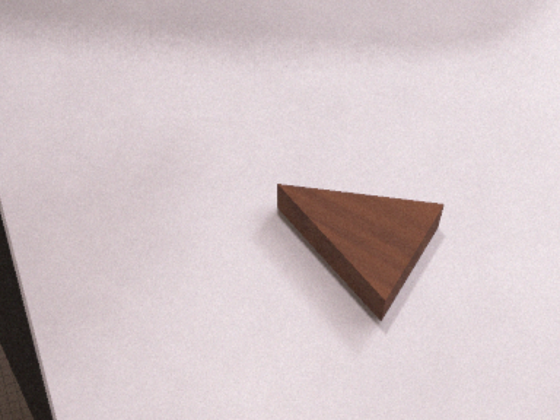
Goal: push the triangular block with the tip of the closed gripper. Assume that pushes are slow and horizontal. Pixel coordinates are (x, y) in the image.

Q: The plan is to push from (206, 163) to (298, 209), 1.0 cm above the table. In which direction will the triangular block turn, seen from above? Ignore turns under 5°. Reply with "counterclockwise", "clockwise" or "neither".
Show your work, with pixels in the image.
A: In the image, it goes mostly right.
The center of mass is at (366, 239).
The push's line passes through the center of mass.
Pushing right, through the center of mass, slides it with almost no turn.
Answer: neither
